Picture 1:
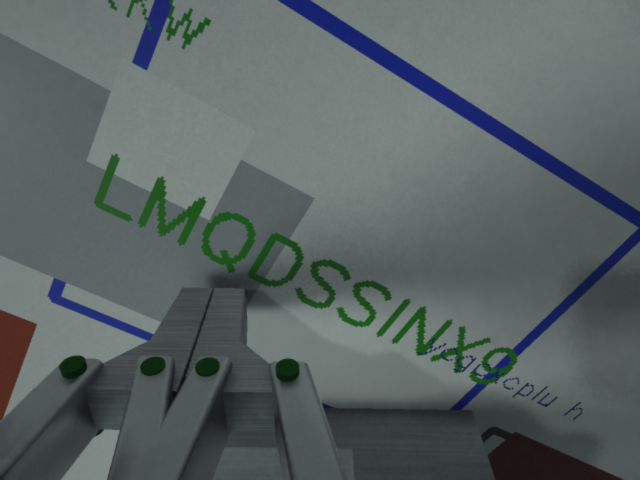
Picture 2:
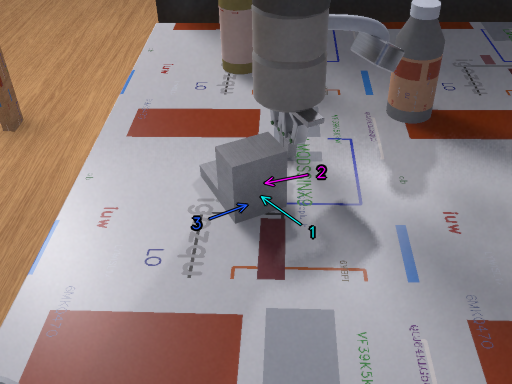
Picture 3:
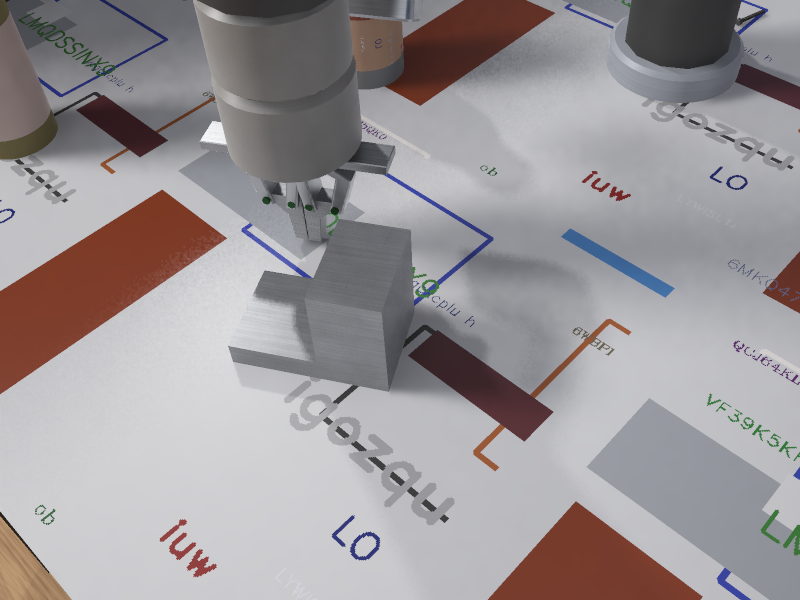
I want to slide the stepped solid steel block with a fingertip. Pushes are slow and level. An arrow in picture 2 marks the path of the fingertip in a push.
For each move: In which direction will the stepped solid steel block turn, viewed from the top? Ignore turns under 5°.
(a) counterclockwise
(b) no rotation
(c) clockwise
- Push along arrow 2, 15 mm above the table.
b
